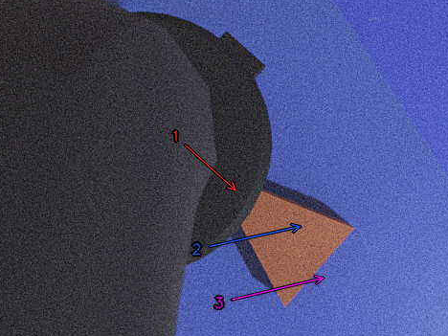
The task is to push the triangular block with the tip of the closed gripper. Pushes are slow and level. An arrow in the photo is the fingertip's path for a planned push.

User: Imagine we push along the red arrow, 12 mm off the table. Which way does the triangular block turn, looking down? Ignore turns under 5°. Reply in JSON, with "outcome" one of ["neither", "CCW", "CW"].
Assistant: {"outcome": "neither"}
